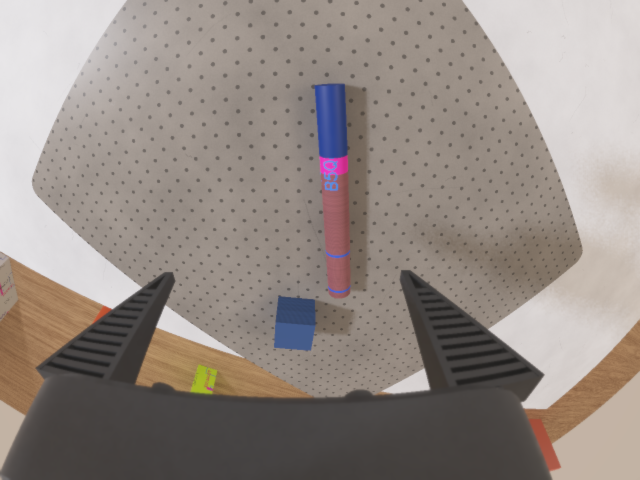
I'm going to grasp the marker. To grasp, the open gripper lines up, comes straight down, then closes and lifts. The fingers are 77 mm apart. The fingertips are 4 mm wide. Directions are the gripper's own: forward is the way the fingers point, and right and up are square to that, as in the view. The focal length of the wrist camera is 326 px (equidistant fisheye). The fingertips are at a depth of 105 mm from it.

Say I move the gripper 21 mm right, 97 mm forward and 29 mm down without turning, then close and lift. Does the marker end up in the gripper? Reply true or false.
true

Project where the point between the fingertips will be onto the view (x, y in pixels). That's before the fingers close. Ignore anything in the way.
(331, 217)

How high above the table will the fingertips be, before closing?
6 mm

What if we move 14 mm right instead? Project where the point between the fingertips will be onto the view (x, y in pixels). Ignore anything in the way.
(327, 276)

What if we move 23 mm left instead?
(214, 277)
